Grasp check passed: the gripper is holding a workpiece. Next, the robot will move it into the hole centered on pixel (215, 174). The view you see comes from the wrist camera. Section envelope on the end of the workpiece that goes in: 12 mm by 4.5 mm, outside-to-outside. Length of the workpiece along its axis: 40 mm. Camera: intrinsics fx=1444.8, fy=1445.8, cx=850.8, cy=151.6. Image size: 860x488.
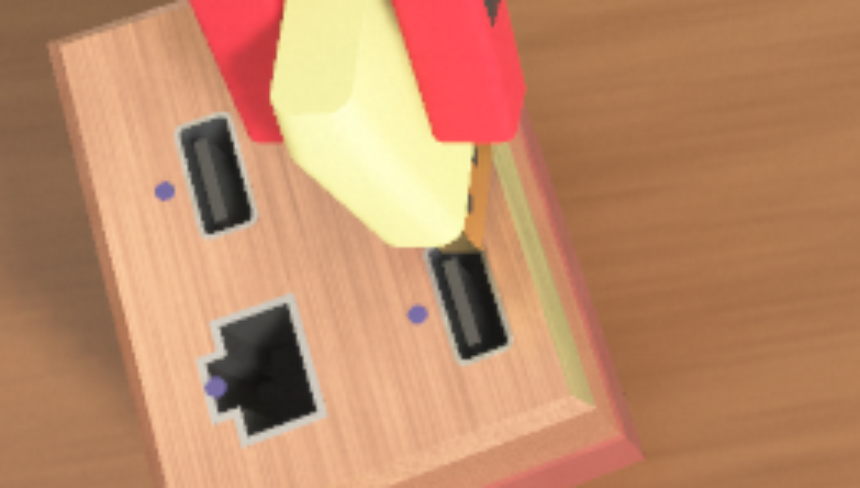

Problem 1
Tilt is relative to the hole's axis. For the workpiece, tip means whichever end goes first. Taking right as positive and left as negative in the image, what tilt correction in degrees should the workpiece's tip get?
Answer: -5°
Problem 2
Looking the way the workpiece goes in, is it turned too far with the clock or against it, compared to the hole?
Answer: With it
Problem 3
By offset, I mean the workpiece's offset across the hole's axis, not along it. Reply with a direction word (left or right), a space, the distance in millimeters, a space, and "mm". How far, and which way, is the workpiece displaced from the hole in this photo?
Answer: right 27.7 mm
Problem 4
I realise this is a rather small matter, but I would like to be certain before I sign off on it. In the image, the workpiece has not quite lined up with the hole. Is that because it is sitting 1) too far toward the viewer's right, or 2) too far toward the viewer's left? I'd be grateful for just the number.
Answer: 1
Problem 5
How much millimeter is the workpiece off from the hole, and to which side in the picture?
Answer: 27.7 mm to the right
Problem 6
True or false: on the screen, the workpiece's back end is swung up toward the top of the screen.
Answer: True
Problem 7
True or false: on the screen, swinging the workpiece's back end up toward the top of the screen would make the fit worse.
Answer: True
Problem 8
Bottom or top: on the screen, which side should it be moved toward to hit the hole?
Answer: top
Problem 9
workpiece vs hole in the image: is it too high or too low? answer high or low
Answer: low
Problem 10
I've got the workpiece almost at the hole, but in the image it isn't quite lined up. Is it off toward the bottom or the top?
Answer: bottom
